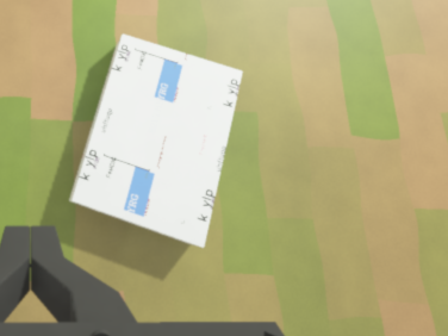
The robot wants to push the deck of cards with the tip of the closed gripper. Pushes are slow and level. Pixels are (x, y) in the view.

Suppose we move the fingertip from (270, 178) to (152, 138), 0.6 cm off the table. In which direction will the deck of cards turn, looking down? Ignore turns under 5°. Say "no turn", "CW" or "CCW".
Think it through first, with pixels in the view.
In the view, it goes mostly left.
The center of mass is at (155, 136).
The push's line passes through the center of mass.
Pushing left, through the center of mass, slides it with almost no turn.
Answer: no turn
